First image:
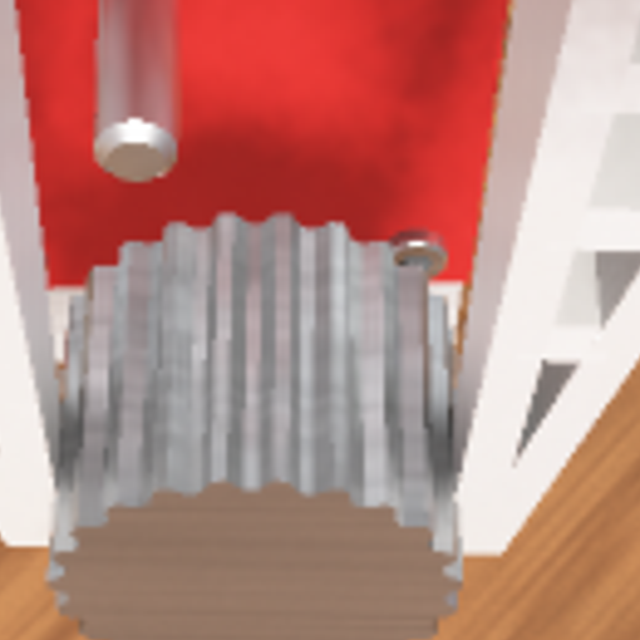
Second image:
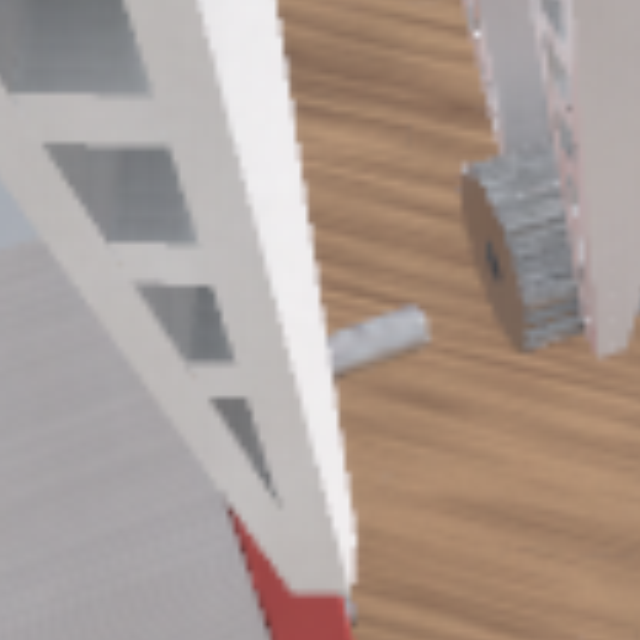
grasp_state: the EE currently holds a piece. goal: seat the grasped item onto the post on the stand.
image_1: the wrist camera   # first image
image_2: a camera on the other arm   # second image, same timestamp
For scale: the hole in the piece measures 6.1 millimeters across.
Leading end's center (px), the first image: (259, 340)
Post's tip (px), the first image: (135, 161)
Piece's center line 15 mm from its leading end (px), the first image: (256, 535)
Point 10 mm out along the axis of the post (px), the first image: (133, 278)
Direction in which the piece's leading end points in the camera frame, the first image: [0.01, -0.89, 0.46]
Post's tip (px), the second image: (424, 324)
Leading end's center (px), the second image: (492, 261)
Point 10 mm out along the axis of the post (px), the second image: (494, 298)
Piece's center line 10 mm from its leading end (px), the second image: (561, 239)
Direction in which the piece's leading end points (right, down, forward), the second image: [-0.92, 0.34, -0.19]
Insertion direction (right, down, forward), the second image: [-0.91, 0.37, -0.20]
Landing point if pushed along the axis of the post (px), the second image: (403, 293)
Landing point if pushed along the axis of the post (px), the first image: (256, 188)
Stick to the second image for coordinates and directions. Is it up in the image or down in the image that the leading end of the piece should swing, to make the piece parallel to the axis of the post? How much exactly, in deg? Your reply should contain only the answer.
Down, 2 deg
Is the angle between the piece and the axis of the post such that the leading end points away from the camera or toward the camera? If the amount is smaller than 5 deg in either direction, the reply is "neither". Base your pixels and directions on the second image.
neither
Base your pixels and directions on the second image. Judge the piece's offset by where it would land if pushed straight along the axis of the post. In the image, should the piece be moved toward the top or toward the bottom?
Bottom
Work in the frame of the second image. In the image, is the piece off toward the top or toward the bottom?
Top
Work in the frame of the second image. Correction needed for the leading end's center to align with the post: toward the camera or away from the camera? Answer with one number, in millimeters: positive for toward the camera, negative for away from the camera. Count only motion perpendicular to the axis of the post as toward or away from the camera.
7
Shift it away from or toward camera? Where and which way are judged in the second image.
Toward
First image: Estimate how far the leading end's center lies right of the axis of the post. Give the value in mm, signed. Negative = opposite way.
8
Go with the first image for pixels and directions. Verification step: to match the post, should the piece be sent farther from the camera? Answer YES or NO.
NO
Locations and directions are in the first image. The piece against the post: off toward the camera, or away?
away
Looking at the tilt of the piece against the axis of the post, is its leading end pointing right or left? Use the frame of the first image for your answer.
Right
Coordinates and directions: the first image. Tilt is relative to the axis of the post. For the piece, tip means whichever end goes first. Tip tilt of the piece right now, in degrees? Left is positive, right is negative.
-2°
